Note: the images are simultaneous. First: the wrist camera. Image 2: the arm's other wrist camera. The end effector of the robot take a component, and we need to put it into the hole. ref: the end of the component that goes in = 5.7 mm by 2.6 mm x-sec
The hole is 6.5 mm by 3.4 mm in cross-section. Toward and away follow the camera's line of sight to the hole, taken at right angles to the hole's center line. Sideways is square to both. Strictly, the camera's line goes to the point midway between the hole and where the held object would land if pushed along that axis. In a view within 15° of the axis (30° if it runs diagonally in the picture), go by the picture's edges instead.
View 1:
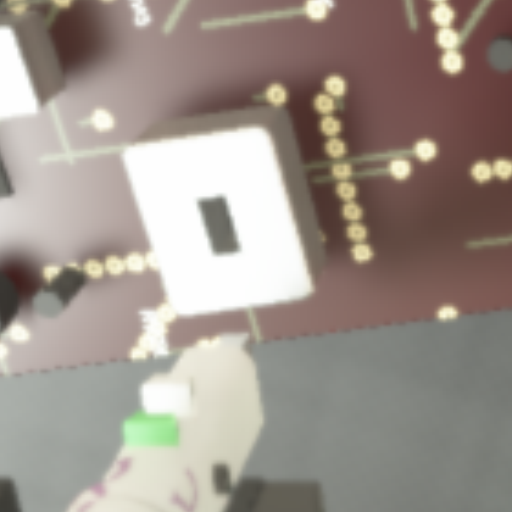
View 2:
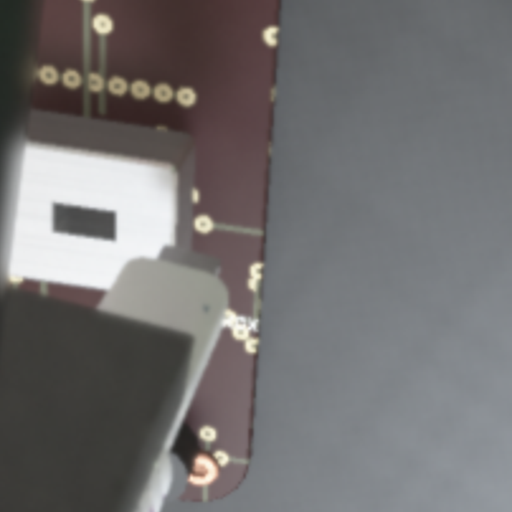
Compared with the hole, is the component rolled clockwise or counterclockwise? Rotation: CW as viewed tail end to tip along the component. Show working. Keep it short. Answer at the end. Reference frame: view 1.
Across its tip, its midline runs from [228, 358] to [253, 358]
Matched to the hole, that would run from [228, 360] to [253, 356]
So it's rolled about 8° clockwise
Final answer: clockwise
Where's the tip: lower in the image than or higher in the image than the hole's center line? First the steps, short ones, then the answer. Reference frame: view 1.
Tip at [240, 358], hole at [219, 226]
Gap along the axis ≈ 6.2 mm
Pushed straight in, it lands at [254, 334]
Its miss has a component of 109.6 px toward the bottom of the picture
Scale that way ≈ 9.25 px/mm
Offset = 109.6 / 9.25 = 11.8 mm
Final answer: lower
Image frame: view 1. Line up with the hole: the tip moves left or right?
left
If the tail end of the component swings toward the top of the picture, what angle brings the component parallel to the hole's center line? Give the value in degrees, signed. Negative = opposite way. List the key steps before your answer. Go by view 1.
Tip at [240, 358]
30 mm back along its center line: [161, 503]
If it were straight, that would be at [160, 503]
The difference has a component of 0.1 px toward the top of the picture
At about 10.43 px/mm, that's 0.1 / 10.43 = 0.0 mm
Its tail end leans asin(0.0 / 30) = 0° that way
Final answer: 0
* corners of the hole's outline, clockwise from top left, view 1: [193, 197], [226, 192], [244, 254], [212, 258]
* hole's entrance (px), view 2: [84, 222]
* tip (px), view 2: [190, 262]
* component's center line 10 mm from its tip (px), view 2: [168, 306]
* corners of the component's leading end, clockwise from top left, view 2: [164, 242], [221, 258], [217, 281], [160, 266]
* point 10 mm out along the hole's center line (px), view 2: [55, 263]
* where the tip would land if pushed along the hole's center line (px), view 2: [203, 237]
